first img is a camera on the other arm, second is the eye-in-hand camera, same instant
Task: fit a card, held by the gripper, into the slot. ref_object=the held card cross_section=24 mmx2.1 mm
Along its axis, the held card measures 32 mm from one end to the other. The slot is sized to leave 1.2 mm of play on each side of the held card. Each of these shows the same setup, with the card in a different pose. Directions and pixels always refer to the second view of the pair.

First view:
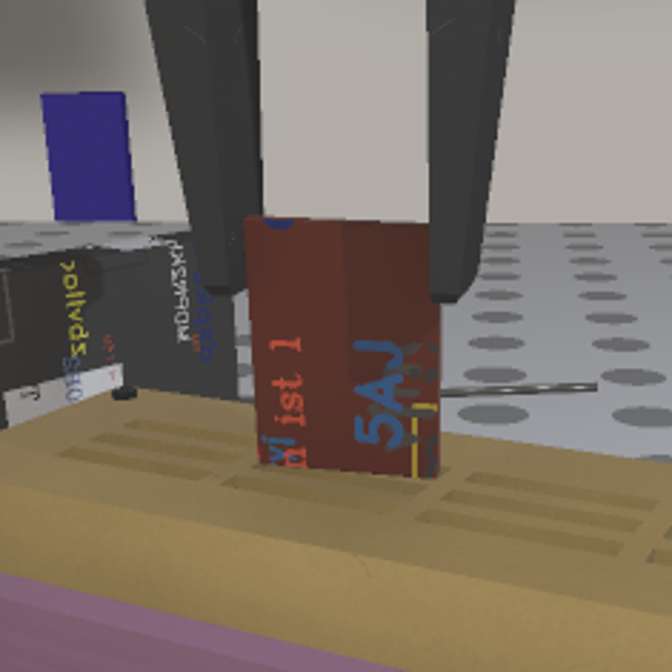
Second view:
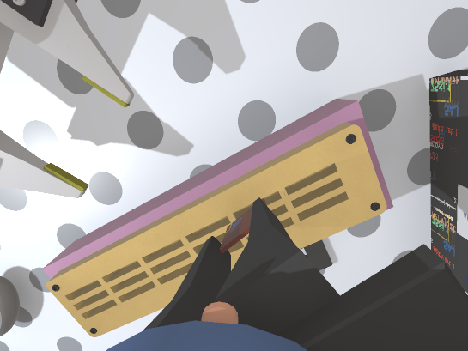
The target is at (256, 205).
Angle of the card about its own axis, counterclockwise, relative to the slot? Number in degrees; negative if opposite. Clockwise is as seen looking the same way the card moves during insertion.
13
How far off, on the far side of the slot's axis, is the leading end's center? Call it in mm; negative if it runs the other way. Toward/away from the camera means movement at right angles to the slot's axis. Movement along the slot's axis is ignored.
2.6
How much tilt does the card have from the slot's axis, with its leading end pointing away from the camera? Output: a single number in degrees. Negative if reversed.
3
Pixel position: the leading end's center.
(246, 213)

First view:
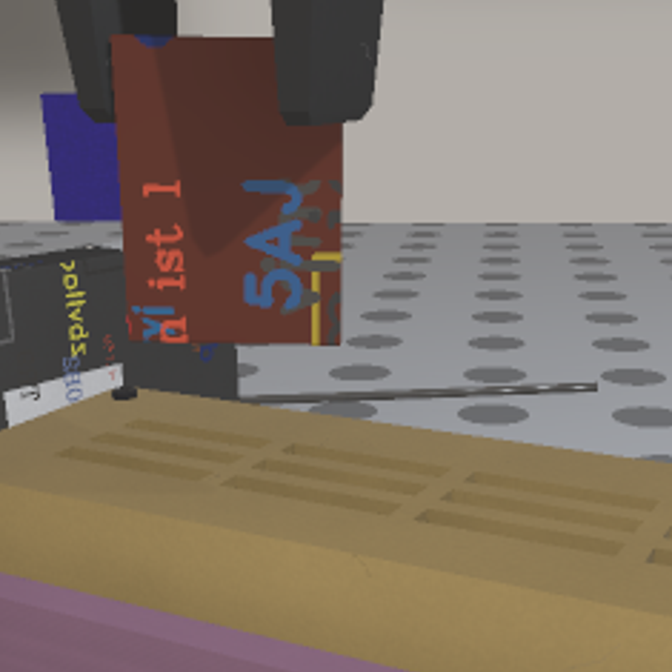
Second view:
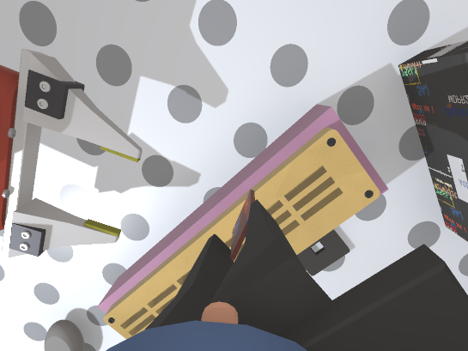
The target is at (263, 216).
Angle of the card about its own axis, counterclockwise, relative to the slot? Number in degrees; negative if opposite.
27
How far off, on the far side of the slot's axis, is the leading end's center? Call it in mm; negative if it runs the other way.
-12.5
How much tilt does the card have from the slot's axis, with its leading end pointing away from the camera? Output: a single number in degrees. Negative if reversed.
-2
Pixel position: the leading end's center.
(243, 210)
